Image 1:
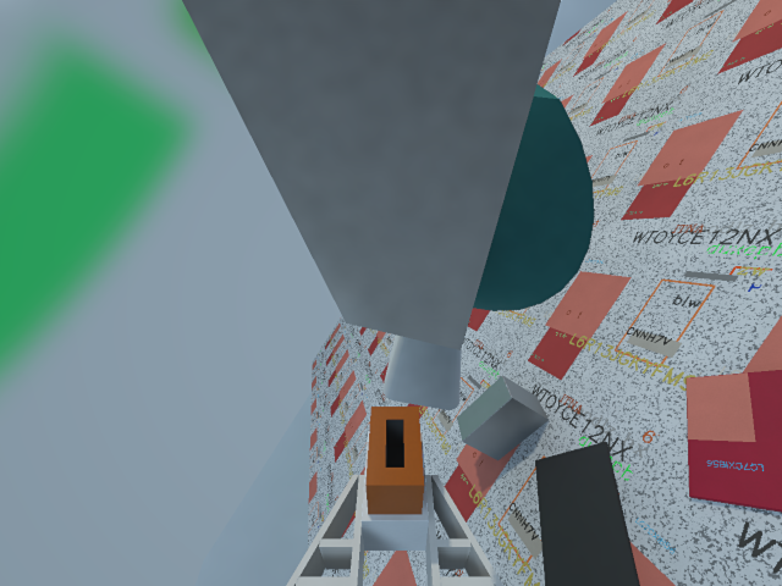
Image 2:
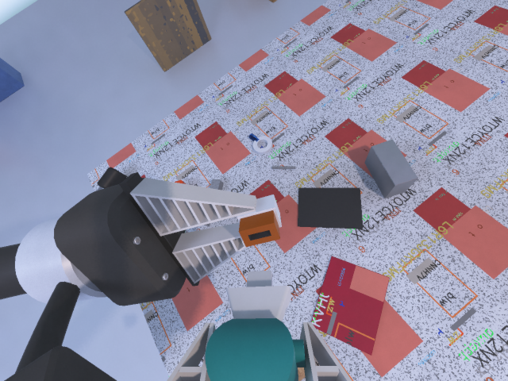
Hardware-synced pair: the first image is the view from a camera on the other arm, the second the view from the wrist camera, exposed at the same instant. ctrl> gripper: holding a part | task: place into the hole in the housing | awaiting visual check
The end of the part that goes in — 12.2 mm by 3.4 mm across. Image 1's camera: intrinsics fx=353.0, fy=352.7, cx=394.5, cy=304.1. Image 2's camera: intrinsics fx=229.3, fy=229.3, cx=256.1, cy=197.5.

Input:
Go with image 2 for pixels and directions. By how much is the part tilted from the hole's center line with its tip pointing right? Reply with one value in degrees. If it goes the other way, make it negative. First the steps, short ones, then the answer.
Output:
Tip at (260, 272)
30 mm back along its center line: (256, 335)
If it were straight, that would be at (260, 332)
The difference has a component of 3.5 px left
At about 2.47 px/mm, that's 3.5 / 2.47 = 1.4 mm
Its tail end leans asin(1.4 / 30) = 3° that way, so its tip points right
So: 3
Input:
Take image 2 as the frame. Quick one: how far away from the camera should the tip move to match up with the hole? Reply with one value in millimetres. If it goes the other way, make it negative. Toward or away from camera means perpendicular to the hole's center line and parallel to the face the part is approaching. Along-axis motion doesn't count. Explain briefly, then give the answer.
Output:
Image 2: tip at (260, 272), hole at (259, 235)
Image 1: tip at (420, 379), hole at (394, 441)
Let g be the gap along the axis, d the offset away from image 2's camera, and s the offset to the right in image 2
s ≈ 0.3 mm
In image 2 it looks 18.9 mm out along the axis: 0.65 g + 0.76 d = 18.9
In image 1 it looks 5.1 mm across the axis (right is positive): 0.95 d + 0.31 s = 5.1
Solving: g = 22.9 mm, d = 5.3 mm
So: -5.3
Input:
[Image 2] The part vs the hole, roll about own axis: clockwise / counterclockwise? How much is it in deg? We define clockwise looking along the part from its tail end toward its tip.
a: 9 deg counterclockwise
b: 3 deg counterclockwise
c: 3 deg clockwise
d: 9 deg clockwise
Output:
d
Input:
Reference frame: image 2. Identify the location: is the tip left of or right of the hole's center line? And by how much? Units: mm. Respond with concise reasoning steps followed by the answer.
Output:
Tip at (260, 272), hole at (259, 235)
Gap along the axis ≈ 22.8 mm
Pushed straight in, it lands at (260, 242)
Its miss has a component of 0.5 px right
Scale that way ≈ 1.69 px/mm
Offset = 0.5 / 1.69 = 0.3 mm
So: right, 0.3 mm
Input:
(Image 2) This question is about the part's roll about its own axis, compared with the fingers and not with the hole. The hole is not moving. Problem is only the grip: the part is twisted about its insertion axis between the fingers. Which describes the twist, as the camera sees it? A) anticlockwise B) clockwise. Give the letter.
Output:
A
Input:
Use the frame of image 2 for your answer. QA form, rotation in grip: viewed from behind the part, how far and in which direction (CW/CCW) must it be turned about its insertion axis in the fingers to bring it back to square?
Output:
9° CW
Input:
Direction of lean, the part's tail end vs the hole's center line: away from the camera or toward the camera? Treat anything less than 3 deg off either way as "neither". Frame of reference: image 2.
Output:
away
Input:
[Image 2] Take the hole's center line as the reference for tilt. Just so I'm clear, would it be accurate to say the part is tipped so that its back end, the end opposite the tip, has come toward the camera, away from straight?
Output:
No
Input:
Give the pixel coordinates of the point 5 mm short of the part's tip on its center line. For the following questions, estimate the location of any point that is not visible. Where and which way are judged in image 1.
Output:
(423, 362)
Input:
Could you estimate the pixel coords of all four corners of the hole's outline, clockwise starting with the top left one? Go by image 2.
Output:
(247, 235), (269, 230), (271, 235), (250, 240)
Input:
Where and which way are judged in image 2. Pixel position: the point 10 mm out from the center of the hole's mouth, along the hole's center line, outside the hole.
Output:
(259, 247)
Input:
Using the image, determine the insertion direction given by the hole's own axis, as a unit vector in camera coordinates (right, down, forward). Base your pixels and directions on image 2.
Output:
[0.01, -0.52, 0.85]
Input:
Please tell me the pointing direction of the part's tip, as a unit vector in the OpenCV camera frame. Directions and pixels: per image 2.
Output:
[0.06, -0.60, 0.80]
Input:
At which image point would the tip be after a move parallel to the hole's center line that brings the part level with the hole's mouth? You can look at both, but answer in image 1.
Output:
(416, 446)
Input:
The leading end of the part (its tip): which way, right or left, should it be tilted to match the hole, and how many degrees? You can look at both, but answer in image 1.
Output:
Right, 5°
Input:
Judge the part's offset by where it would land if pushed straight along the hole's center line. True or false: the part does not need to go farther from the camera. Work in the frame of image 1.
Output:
False
